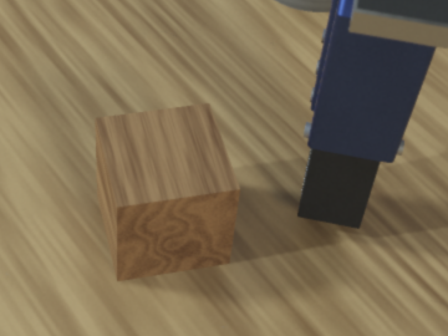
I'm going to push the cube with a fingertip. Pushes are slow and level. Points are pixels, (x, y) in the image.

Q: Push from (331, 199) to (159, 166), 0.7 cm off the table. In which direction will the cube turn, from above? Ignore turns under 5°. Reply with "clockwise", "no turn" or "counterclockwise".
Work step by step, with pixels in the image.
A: In the image, it goes mostly left.
The center of mass is at (163, 192). Projected to the push's height, it's at (162, 214).
The push's line passes above the center of mass.
Pushing left, above the center of mass, turns it counterclockwise.
Answer: counterclockwise
